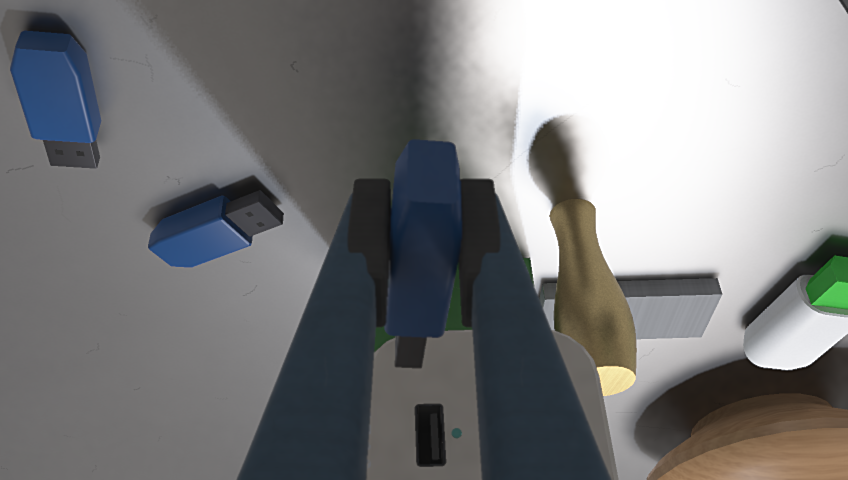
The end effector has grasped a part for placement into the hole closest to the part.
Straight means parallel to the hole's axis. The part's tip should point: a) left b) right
b
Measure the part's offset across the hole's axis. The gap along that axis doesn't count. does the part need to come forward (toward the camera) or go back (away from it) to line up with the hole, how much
forward, 2.6 mm
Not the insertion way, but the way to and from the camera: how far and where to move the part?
2.6 mm closer to the camera
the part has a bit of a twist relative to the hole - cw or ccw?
cw
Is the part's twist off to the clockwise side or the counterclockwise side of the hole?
clockwise
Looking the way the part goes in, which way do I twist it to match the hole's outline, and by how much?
Counterclockwise, 2°
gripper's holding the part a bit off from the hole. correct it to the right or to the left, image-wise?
to the right
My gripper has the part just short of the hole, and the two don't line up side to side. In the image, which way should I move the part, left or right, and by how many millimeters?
Right, 3.7 mm
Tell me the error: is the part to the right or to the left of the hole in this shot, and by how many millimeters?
To the left, 3.7 millimeters
